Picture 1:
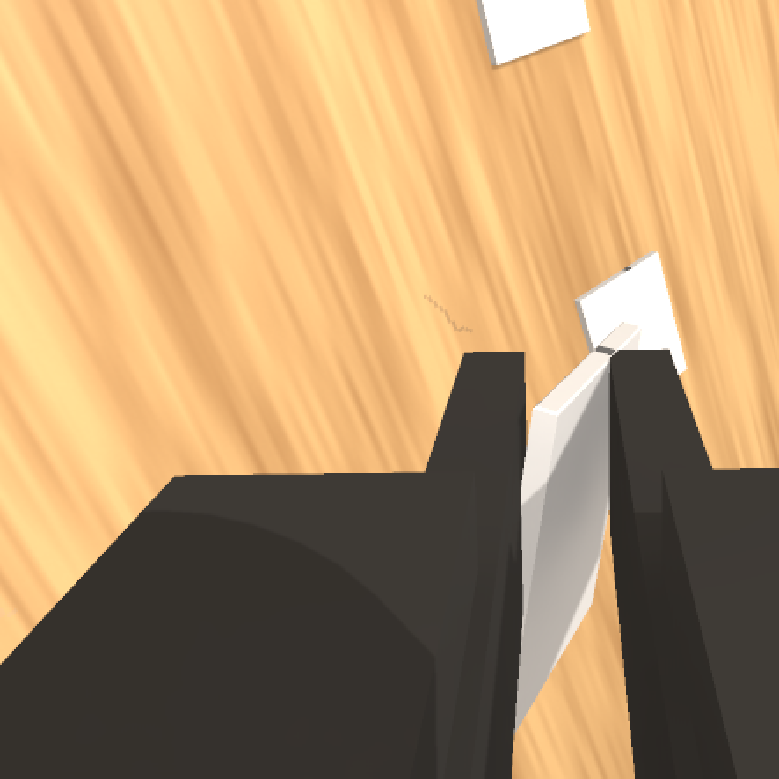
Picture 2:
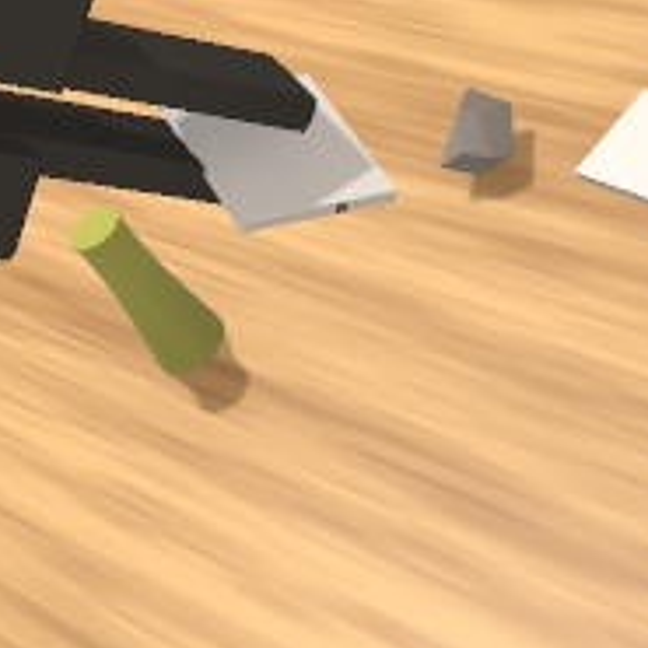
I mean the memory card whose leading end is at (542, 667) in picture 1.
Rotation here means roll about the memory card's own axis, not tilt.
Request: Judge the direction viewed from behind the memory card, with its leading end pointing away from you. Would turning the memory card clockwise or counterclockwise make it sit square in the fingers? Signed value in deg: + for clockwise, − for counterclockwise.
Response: -20
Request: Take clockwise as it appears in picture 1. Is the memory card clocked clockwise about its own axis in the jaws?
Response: Yes
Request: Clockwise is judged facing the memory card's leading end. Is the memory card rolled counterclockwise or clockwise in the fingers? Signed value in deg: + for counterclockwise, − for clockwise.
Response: 20
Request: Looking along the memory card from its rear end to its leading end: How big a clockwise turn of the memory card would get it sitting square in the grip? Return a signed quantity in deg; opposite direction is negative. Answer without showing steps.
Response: -20
